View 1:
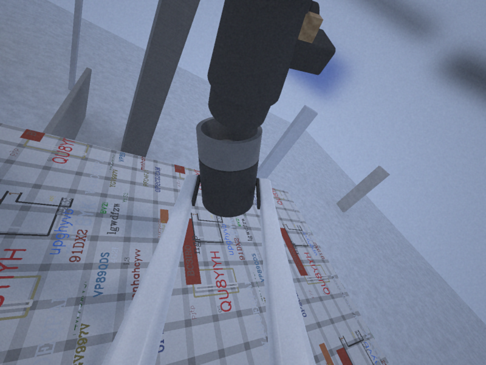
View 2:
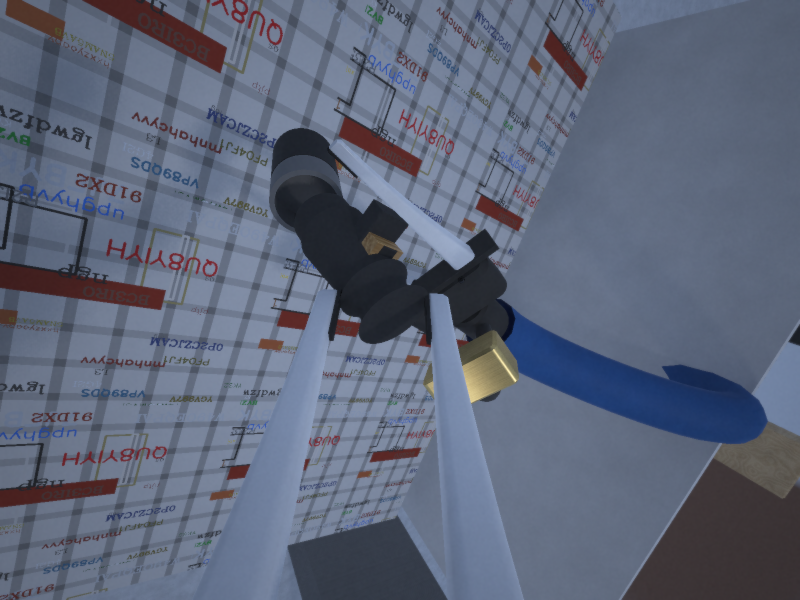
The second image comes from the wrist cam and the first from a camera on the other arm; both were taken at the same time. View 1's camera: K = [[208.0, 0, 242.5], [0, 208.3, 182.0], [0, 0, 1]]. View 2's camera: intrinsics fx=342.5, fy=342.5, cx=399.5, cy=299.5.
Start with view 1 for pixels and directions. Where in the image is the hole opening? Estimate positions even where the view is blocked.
x=229, y=127
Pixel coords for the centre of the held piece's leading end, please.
x=236, y=111
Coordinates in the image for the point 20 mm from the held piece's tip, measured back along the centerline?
x=249, y=66
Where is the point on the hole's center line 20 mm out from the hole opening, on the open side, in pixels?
x=230, y=83
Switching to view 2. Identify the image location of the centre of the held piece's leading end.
x=321, y=218
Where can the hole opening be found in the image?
x=307, y=204
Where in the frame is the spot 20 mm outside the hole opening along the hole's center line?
x=309, y=230
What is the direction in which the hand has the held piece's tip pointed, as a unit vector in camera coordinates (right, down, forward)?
[-0.53, -0.68, 0.51]
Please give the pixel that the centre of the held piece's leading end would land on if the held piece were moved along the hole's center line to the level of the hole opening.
x=320, y=206
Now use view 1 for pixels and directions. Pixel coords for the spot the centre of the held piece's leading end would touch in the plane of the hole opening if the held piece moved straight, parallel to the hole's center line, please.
x=236, y=132
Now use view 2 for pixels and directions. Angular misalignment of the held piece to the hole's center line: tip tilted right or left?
Left
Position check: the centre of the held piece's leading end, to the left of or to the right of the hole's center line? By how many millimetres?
5.6 mm right
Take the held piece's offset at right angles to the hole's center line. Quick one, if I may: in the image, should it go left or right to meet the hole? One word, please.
left
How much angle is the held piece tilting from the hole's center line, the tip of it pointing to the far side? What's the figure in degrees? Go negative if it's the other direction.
-3.8
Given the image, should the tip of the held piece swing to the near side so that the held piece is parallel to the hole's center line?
No
